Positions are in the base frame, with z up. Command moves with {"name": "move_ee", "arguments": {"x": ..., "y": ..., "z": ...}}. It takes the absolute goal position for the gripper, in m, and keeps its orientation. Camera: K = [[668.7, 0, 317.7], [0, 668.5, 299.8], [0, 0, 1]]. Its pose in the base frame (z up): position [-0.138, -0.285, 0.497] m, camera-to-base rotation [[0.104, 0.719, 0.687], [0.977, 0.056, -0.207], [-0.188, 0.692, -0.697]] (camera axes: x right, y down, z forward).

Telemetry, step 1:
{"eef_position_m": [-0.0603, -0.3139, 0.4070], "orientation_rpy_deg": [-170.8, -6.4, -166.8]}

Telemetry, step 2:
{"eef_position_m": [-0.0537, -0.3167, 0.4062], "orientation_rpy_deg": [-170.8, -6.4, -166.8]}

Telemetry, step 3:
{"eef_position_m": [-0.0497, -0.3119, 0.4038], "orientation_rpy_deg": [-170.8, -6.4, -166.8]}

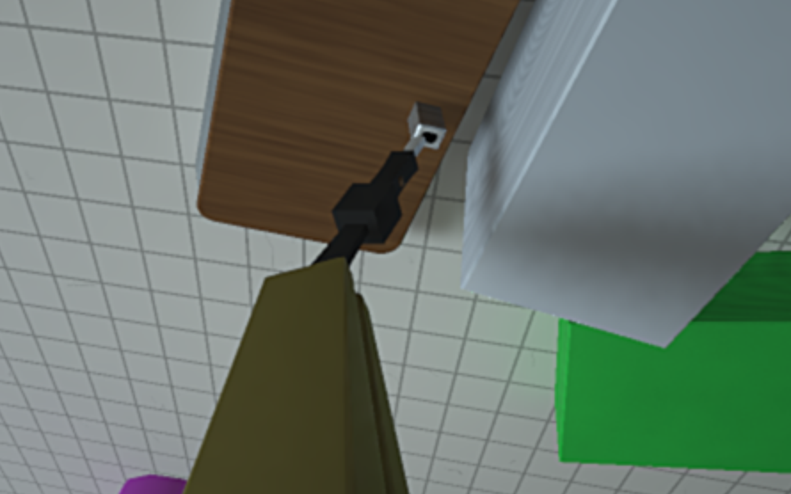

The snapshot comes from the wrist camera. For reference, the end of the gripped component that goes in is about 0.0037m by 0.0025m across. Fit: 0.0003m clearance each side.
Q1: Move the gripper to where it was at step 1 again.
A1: {"name": "move_ee", "arguments": {"x": -0.0603, "y": -0.3139, "z": 0.4070}}
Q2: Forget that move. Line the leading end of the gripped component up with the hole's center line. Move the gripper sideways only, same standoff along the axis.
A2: {"name": "move_ee", "arguments": {"x": -0.0491, "y": -0.3092, "z": 0.4033}}
